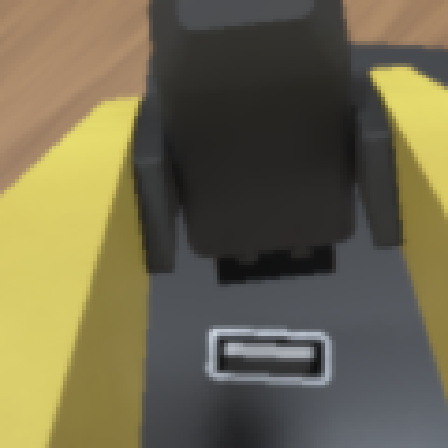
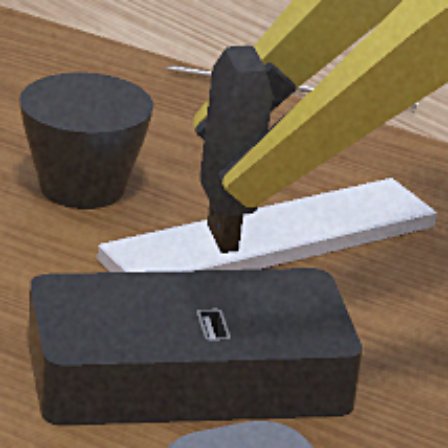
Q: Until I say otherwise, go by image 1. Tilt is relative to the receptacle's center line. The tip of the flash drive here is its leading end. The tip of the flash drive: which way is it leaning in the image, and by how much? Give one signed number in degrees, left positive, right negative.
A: -7°
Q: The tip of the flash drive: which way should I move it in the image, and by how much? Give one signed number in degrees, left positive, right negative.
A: 7°
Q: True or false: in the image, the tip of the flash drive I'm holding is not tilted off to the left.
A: True
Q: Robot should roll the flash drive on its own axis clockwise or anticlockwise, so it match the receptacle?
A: clockwise
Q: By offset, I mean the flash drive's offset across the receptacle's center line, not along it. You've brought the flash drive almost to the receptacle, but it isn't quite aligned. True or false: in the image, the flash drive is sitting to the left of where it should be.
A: True
